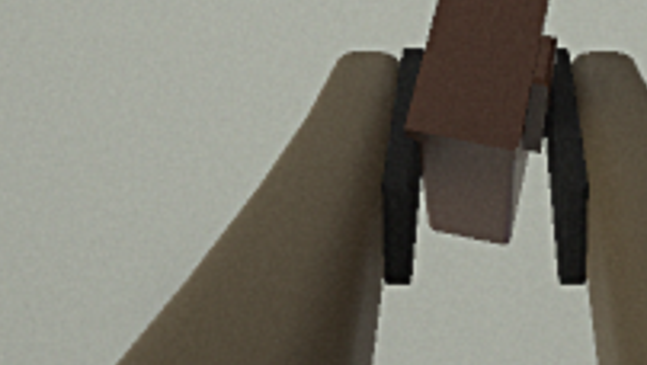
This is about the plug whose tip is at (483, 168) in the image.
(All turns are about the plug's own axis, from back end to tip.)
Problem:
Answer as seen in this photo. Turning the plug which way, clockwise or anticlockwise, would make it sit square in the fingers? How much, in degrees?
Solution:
12° anticlockwise
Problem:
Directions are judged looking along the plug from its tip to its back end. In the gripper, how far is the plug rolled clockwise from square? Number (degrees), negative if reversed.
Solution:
-12
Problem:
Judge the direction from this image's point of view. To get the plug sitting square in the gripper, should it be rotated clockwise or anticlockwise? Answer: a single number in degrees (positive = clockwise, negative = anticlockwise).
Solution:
-12
